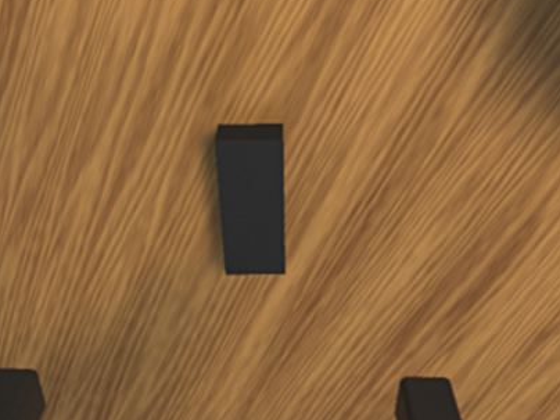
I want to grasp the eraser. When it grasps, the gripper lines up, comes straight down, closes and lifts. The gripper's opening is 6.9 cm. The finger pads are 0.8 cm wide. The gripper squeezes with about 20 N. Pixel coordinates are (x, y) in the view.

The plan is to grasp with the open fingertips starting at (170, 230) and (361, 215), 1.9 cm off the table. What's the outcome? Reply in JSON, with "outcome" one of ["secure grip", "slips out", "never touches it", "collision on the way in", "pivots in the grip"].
{"outcome": "never touches it"}
